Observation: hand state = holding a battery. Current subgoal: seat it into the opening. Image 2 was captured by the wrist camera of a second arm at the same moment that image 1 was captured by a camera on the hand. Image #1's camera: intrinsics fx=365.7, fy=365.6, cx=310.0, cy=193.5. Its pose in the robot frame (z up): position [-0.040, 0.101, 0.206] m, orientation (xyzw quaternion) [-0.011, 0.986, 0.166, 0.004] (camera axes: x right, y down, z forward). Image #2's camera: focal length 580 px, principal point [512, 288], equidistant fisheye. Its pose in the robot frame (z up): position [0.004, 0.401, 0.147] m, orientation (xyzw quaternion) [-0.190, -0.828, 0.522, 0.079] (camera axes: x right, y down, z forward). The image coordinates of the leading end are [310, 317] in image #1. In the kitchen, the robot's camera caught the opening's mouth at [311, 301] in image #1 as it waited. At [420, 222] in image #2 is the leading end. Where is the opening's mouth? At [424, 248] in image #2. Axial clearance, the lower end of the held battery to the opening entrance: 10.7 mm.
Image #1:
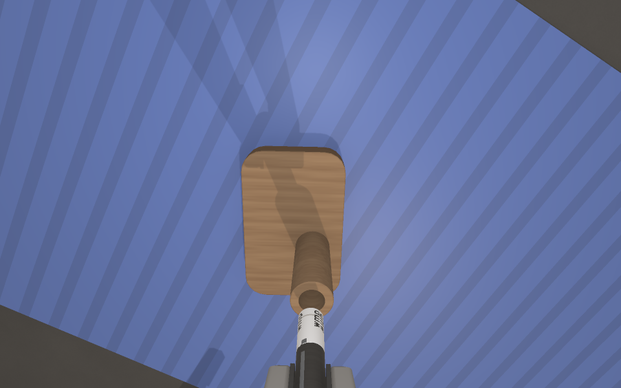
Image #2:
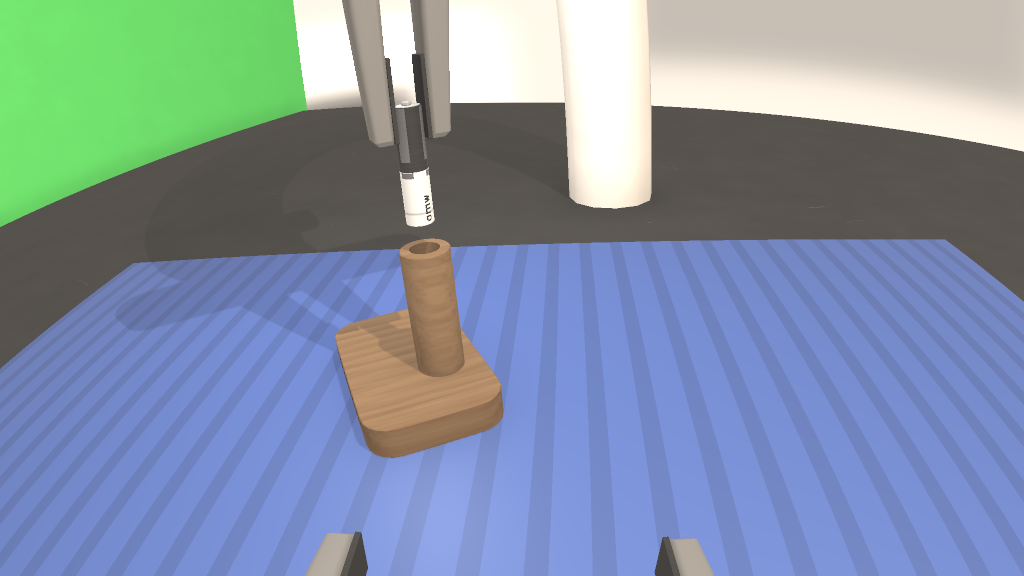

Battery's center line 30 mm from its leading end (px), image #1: [310, 374]
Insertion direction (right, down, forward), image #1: [0.01, -0.33, 0.94]
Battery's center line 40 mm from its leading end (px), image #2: [407, 116]
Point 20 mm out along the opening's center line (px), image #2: [417, 197]
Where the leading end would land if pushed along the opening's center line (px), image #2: [424, 248]
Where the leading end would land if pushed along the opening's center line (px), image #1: [311, 302]
